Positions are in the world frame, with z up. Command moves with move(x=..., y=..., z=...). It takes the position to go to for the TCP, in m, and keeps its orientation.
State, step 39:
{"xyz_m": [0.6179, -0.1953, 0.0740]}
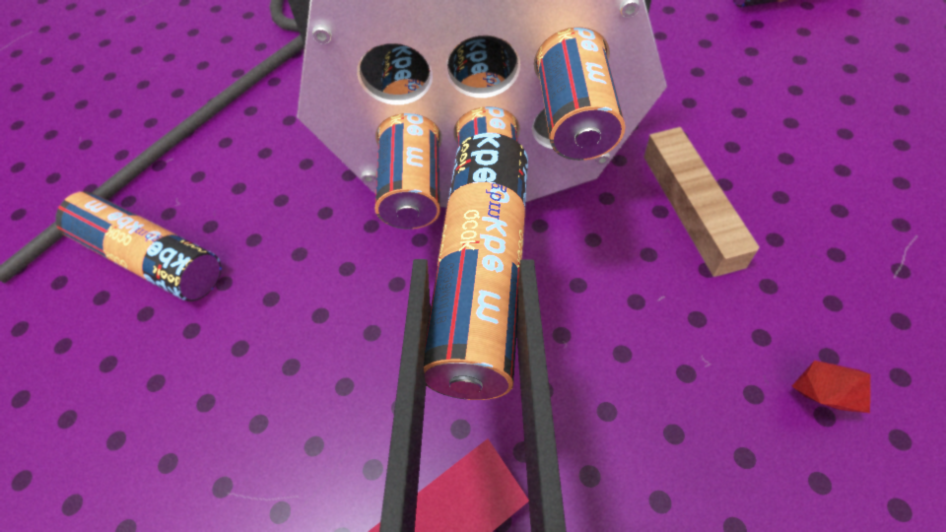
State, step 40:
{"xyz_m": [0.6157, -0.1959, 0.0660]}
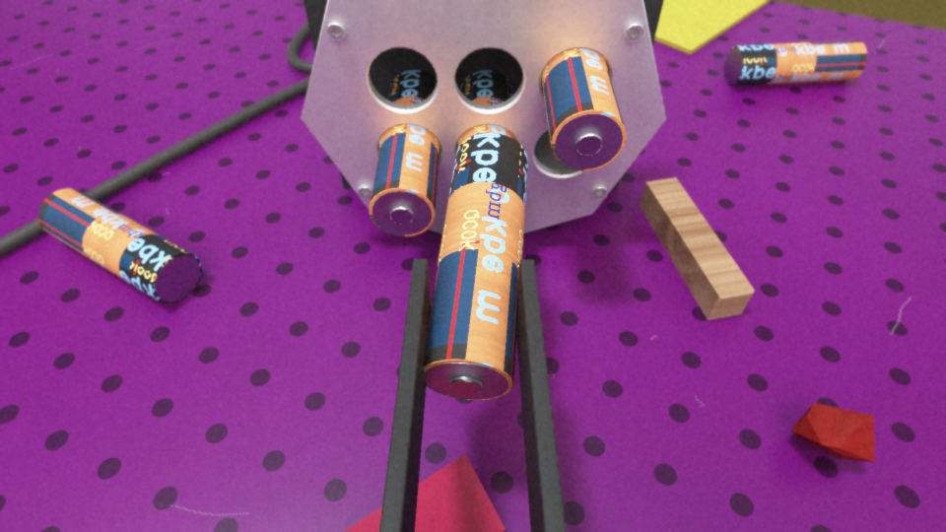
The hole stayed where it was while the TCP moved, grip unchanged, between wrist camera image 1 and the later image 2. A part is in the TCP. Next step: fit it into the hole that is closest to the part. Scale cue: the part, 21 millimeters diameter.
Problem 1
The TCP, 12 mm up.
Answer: move(x=0.6157, y=-0.1959, z=0.0780)
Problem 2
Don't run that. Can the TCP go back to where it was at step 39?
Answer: move(x=0.6179, y=-0.1953, z=0.0740)
